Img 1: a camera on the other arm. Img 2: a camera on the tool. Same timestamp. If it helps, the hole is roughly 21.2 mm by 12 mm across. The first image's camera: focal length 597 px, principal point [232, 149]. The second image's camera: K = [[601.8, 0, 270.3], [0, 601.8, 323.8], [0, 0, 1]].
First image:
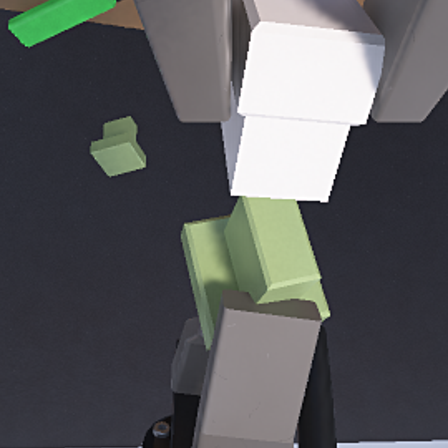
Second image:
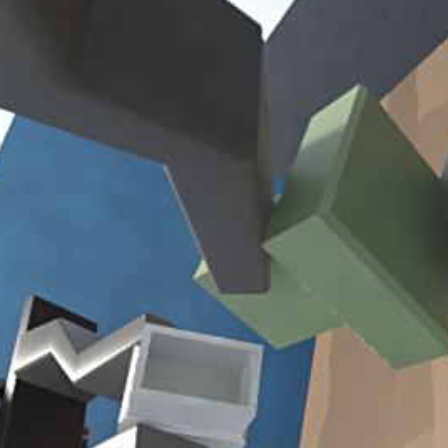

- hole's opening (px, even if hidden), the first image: [268, 153]
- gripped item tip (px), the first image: [281, 233]
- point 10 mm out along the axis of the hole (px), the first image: [258, 199]
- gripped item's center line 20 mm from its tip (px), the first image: [260, 262]
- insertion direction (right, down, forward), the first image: [0.15, -0.83, -0.54]
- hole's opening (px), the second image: [199, 368]
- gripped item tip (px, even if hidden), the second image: [243, 293]
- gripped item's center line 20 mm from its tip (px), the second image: [329, 252]
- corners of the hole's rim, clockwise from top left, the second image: [151, 331], [254, 351], [248, 406], [140, 387]
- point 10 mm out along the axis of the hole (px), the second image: [207, 349]
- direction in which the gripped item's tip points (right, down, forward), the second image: [-0.69, 0.28, 0.67]
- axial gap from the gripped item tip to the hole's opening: 20.7 mm
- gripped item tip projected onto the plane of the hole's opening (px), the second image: [222, 341]
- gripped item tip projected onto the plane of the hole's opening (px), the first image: [303, 145]

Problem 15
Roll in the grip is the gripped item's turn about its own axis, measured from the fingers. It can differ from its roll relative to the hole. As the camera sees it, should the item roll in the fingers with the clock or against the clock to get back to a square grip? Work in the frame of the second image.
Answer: against the clock

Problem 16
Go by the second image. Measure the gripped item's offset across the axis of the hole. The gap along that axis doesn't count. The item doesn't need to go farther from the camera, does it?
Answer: No, it doesn't.

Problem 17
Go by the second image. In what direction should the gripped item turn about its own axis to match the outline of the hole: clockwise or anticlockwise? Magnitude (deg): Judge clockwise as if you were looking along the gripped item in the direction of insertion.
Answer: 14° anticlockwise

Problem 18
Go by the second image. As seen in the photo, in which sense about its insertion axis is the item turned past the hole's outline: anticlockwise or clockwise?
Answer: clockwise

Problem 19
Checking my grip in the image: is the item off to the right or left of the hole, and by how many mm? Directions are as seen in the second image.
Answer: Right, 1.9 mm

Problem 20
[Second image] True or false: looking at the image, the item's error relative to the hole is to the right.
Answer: True

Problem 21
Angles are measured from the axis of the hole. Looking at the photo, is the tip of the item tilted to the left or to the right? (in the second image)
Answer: To the left.

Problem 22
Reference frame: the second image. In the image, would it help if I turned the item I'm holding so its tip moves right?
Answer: Yes

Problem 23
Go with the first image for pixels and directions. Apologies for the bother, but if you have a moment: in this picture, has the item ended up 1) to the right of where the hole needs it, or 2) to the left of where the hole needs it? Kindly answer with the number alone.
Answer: 1

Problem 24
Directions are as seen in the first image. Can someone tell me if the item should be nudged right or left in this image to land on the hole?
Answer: It should be nudged left.

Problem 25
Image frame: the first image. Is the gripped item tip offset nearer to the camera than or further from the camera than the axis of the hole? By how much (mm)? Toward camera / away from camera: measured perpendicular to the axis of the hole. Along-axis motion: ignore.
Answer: 5.4 mm further

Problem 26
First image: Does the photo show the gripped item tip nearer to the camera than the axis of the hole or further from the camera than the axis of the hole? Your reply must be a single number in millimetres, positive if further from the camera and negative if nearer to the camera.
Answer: 5.4
